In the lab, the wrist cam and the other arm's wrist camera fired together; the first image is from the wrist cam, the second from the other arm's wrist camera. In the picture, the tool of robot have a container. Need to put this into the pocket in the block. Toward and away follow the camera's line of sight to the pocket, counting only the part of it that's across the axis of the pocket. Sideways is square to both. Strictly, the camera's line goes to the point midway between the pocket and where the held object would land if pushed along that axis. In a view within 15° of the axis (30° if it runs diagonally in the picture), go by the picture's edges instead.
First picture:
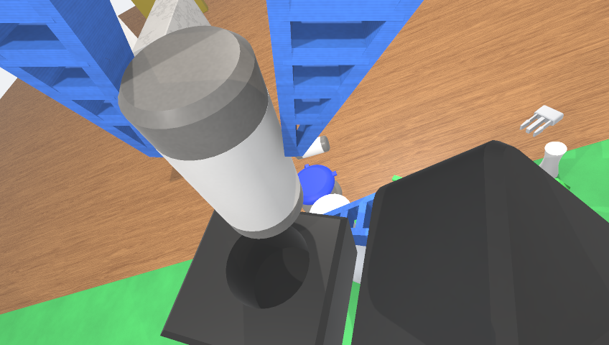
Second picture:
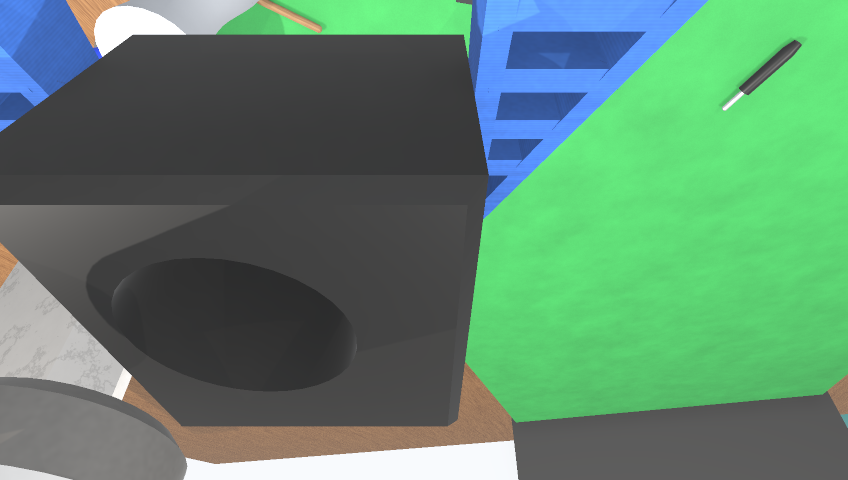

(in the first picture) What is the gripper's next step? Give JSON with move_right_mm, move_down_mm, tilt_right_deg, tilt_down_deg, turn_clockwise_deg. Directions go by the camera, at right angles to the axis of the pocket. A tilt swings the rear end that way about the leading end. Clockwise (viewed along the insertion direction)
{"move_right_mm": -2.6, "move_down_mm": 15.9, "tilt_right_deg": -4, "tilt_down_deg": -2, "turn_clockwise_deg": 0}
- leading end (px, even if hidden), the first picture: (265, 203)
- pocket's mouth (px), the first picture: (266, 261)
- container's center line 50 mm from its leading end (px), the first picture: (194, 88)
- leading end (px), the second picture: (69, 432)
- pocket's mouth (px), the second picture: (241, 337)
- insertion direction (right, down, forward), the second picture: [0.00, -0.71, 0.70]
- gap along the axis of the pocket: 11.4 mm
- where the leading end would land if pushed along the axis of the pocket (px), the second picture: (120, 343)
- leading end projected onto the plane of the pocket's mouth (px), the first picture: (276, 218)
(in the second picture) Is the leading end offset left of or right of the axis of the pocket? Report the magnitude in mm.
left, 12.5 mm
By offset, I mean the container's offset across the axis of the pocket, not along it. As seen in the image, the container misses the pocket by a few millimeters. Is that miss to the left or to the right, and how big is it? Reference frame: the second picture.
To the left, 12.5 mm
